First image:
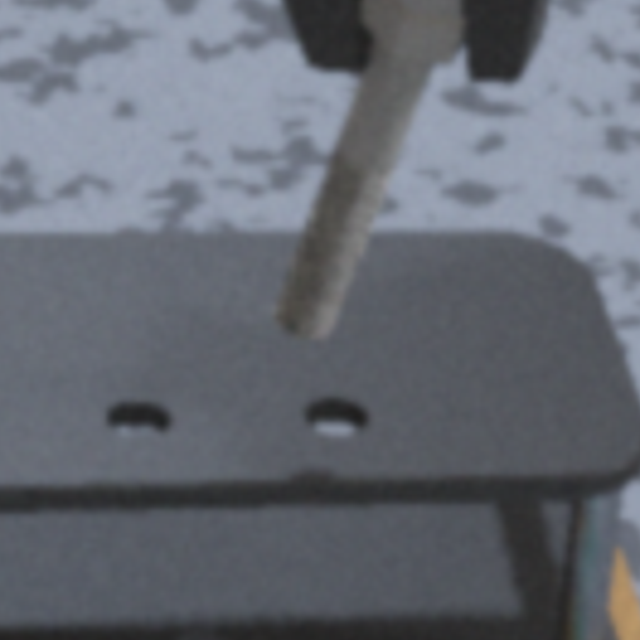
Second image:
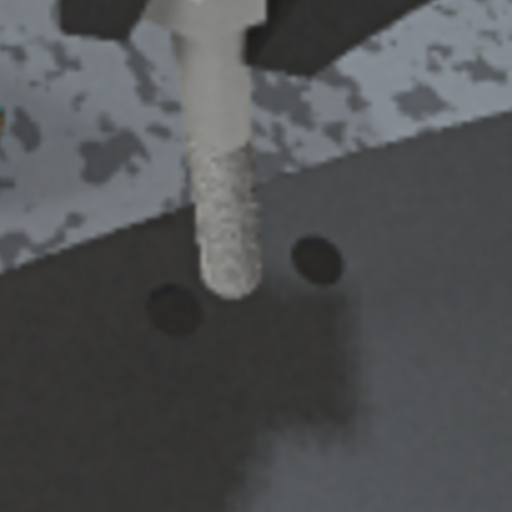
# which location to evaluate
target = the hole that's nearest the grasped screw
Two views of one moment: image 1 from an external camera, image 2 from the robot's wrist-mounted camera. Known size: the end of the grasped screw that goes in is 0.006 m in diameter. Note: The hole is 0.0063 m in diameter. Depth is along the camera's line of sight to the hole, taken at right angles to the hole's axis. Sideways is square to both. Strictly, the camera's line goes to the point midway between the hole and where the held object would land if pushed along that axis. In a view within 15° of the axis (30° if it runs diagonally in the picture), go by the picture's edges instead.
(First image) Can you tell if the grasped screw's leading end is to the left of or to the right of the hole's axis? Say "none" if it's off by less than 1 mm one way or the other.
left
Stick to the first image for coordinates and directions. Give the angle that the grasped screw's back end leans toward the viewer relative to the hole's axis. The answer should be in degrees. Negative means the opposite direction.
13
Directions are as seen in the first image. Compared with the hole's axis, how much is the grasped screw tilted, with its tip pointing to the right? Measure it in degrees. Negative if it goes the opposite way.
-12
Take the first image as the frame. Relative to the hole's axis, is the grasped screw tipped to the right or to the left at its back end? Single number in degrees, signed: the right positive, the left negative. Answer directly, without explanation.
12
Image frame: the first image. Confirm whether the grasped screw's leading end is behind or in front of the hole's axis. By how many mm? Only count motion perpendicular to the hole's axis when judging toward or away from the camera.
0.7 mm behind
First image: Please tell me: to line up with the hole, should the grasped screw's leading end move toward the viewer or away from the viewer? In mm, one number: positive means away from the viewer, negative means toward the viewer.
-0.7
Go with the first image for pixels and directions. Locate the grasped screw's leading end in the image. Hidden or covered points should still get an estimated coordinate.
(302, 319)
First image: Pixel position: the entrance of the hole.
(336, 415)
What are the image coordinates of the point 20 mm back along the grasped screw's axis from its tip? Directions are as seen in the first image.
(360, 168)
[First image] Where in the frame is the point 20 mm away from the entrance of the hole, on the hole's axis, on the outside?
(351, 233)
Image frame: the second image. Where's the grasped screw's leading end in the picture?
(231, 274)
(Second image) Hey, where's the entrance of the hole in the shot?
(175, 310)
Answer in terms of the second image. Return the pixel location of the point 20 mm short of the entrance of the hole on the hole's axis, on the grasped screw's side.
(215, 227)
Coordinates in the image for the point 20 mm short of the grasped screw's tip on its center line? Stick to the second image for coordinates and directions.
(220, 146)
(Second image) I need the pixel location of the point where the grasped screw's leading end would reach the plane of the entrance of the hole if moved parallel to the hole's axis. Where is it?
(210, 311)
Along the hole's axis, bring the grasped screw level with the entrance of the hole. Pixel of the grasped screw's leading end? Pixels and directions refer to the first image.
(295, 408)
